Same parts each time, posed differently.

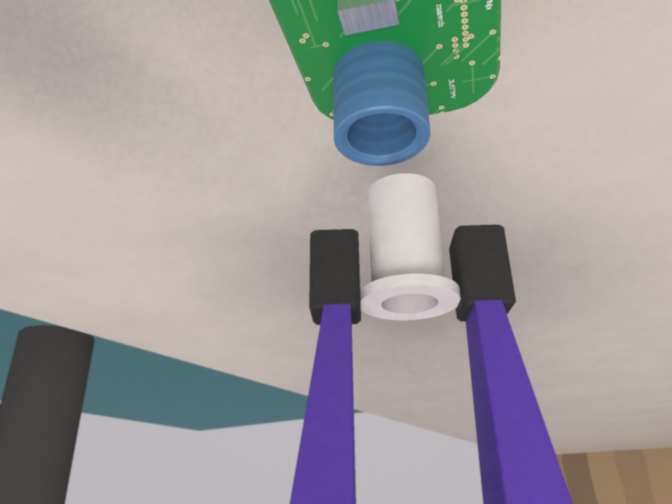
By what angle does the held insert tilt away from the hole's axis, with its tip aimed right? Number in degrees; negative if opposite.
0.1

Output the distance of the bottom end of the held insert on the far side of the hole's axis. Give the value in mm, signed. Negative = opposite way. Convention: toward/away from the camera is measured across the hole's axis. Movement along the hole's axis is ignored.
5.9

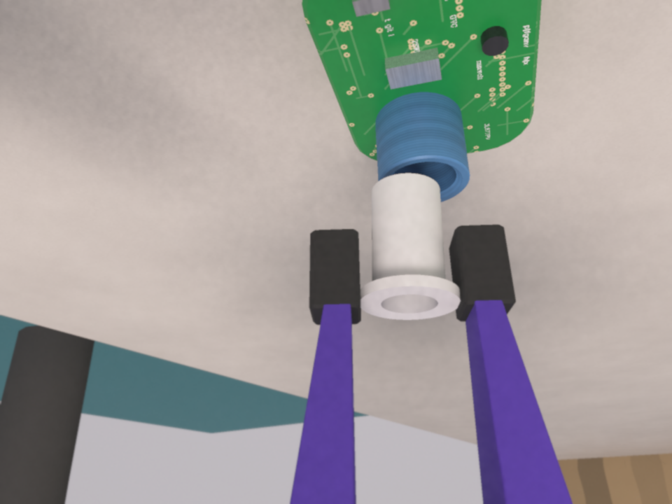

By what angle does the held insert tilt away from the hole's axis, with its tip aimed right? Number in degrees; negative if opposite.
2.1

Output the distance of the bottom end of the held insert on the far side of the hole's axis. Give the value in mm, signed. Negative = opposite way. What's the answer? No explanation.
-5.2

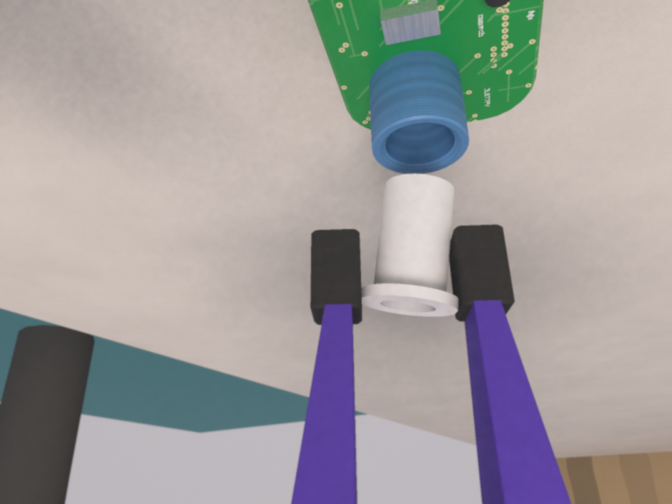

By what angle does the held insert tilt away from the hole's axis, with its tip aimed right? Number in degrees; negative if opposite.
9.8

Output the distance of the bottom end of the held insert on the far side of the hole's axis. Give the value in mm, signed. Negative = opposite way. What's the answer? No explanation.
2.6

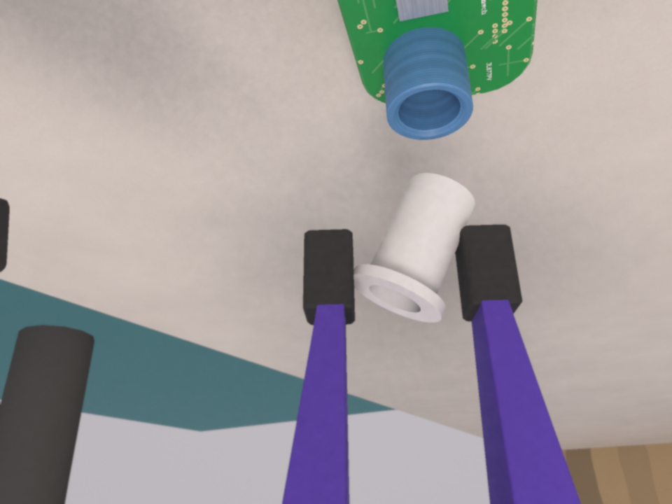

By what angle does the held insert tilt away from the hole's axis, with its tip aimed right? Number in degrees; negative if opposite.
26.5

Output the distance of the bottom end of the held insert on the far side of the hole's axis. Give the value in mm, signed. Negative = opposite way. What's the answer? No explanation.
-4.0

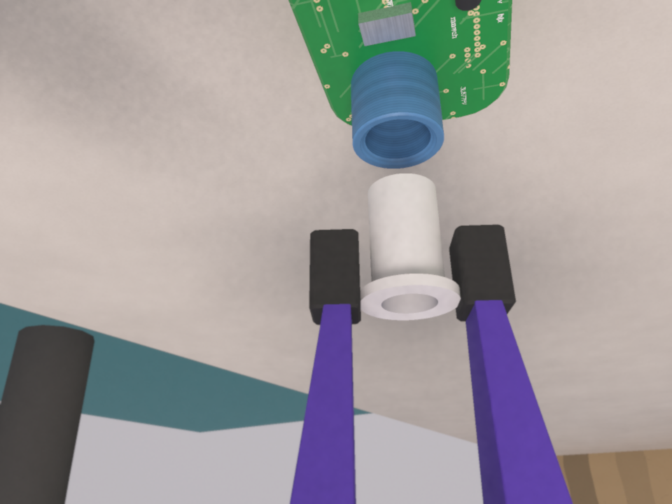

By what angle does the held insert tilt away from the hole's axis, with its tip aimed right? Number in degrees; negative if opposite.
0.0

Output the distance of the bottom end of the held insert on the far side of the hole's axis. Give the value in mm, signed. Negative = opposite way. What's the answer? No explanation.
0.0

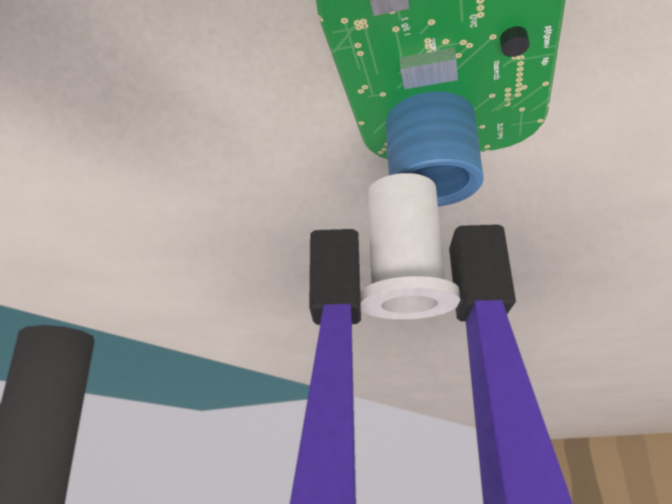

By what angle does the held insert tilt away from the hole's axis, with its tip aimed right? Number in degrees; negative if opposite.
0.0

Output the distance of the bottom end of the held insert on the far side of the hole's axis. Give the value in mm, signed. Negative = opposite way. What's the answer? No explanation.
-3.8

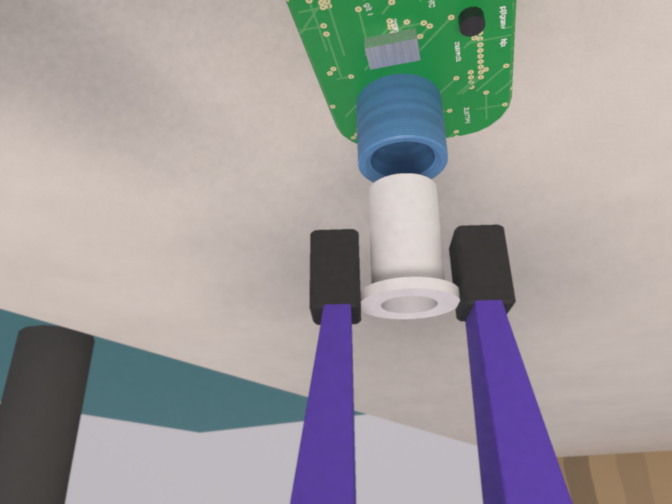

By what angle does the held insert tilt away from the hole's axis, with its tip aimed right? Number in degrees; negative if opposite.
0.7

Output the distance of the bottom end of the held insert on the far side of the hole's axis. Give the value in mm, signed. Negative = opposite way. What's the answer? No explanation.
-4.1

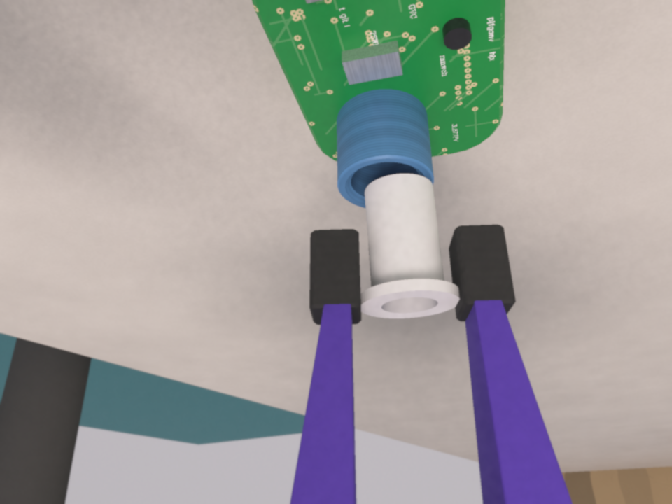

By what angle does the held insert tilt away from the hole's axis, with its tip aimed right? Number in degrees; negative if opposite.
-1.3

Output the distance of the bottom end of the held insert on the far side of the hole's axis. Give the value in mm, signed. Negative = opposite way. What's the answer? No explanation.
0.7
